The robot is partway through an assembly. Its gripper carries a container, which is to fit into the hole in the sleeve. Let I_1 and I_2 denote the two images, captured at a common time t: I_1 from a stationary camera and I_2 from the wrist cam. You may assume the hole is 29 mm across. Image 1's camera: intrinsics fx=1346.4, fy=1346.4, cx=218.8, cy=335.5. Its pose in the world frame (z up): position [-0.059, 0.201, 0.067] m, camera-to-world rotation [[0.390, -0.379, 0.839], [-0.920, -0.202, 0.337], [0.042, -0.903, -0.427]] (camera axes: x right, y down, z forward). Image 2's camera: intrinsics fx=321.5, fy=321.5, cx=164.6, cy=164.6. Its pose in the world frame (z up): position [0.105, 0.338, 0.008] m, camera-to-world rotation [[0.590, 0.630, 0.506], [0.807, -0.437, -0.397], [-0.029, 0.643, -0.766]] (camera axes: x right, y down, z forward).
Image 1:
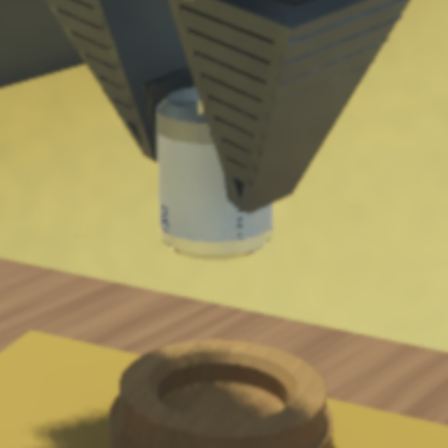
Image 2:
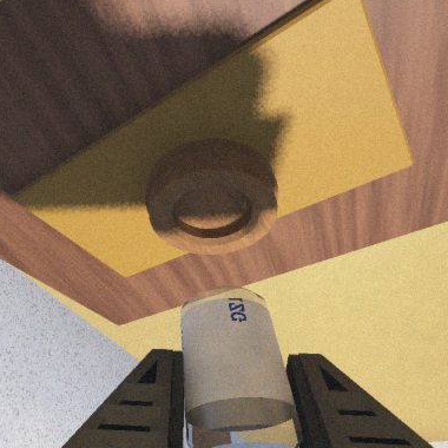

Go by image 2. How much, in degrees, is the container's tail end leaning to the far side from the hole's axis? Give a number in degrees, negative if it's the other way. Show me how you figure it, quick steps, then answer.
If it were straight, the container would be seen about 64° from end-on
It's seen about 62° from end-on
Its tail end leans 64 - 62 = 2° to the near side, so its leading end points to the far side
Answer: -2
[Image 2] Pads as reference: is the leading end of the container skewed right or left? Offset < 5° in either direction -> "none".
none
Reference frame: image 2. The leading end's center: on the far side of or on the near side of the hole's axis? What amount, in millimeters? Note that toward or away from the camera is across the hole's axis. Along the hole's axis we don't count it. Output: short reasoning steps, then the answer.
Image 2: leading end at (222, 304), hole at (212, 217)
Image 1: leading end at (216, 243), hole at (223, 384)
Let g be the gap along the axis, d the offset away from image 2's camera, and s the offset to the right in image 2
s ≈ 0.1 mm
In image 2 it looks 23.4 mm out along the axis: 0.76 g + 0.65 d = 23.4
In image 1 it looks -2.8 mm across the axis (right is positive): 0.75 d - 0.67 s = -2.8
Solving: g = 33.9 mm, d = -3.6 mm
Answer: 3.6 mm to the near side
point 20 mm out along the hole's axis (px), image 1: (227, 300)
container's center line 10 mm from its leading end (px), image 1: (216, 197)
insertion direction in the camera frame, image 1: [-0.04, 0.90, 0.43]
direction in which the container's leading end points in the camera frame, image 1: [0.01, 0.91, 0.41]
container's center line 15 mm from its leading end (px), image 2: (232, 366)
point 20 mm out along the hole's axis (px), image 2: (217, 267)
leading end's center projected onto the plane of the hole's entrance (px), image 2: (212, 211)
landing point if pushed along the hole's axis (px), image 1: (210, 388)
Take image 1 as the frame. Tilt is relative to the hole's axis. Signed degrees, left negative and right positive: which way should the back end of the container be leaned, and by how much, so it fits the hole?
+3°
